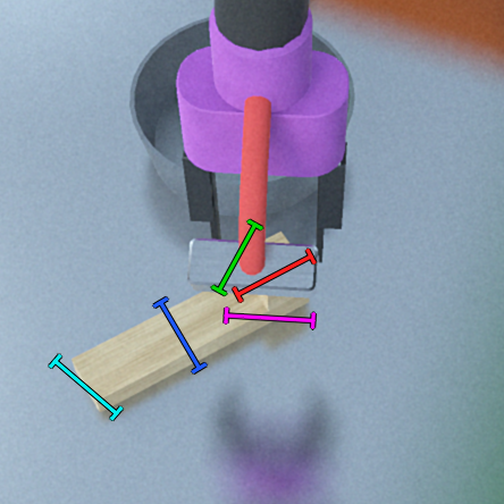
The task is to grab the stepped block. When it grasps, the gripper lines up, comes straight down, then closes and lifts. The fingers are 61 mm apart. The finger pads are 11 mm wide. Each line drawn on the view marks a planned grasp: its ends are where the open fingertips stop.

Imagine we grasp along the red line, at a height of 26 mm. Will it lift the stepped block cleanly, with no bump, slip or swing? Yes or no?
Yes
